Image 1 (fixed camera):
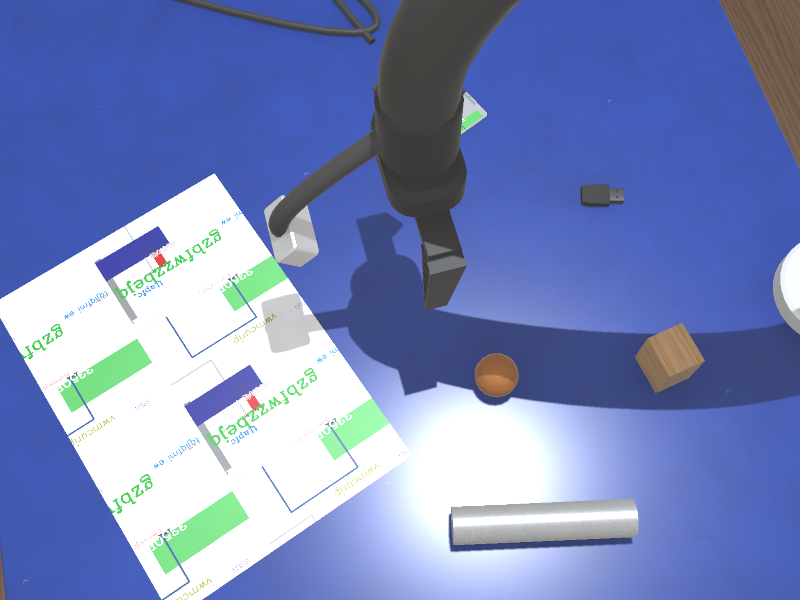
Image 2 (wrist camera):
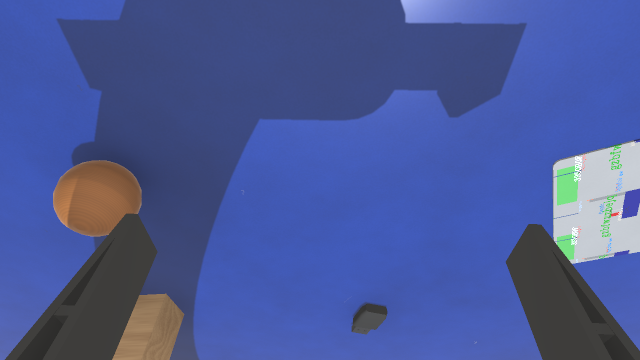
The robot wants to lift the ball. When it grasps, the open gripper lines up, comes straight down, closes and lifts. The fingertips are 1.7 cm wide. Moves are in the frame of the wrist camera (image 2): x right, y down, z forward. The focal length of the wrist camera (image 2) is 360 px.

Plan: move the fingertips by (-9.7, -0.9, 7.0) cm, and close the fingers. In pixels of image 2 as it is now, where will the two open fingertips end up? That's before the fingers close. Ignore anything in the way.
(13, 193) and (225, 198)

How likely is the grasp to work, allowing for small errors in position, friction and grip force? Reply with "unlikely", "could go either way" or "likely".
likely
